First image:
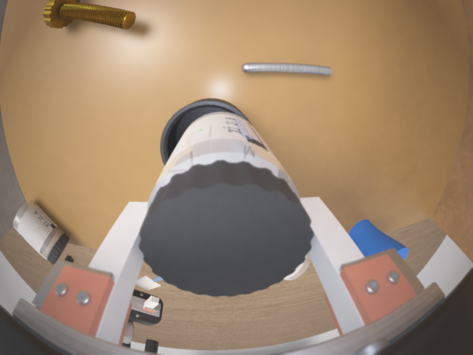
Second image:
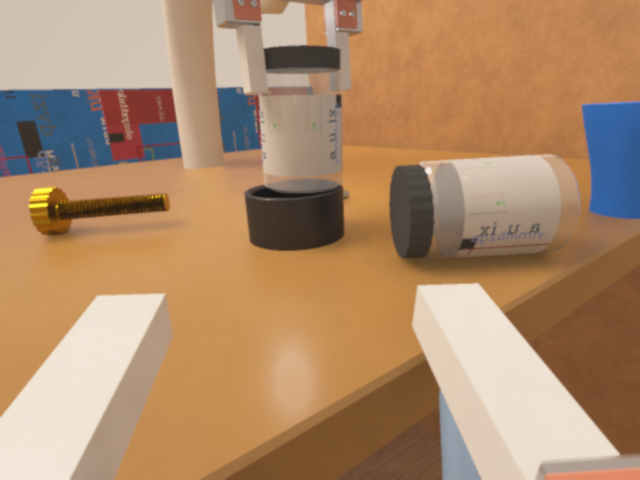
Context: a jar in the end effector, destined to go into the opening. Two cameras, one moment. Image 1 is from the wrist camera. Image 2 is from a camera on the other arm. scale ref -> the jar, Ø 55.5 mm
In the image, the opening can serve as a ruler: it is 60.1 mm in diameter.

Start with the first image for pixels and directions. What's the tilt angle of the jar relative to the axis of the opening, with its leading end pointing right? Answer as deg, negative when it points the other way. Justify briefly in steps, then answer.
Leading end at [220, 151]
50 mm back along its center line: [222, 191]
If it were straight, that would be at [221, 188]
The difference has a component of 2.0 px right
At about 2.24 px/mm, that's 2.0 / 2.24 = 0.9 mm
Its tail end leans asin(0.9 / 50) = 1° that way, so its leading end points left
Answer: -1
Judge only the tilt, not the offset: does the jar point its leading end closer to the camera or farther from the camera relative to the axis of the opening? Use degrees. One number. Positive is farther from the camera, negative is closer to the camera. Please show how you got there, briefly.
Leading end at [220, 151]
50 mm back along its center line: [222, 191]
If it were straight, that would be at [221, 188]
The difference has a component of 3.3 px farther from the camera
At about 1.94 px/mm, that's 3.3 / 1.94 = 1.7 mm
Its tail end leans asin(1.7 / 50) = 2° that way, so its leading end points closer to the camera
Answer: -2
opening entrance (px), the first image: [208, 151]
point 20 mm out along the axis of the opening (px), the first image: [206, 162]
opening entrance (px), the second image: [293, 188]
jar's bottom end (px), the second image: [303, 185]
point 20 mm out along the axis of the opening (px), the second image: [291, 159]
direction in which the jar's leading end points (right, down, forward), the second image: [0.02, 0.94, 0.33]
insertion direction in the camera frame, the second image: [0.05, 0.95, 0.31]
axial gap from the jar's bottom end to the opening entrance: 1.1 mm
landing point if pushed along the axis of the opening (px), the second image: [303, 186]
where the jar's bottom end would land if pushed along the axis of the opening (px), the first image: [220, 151]
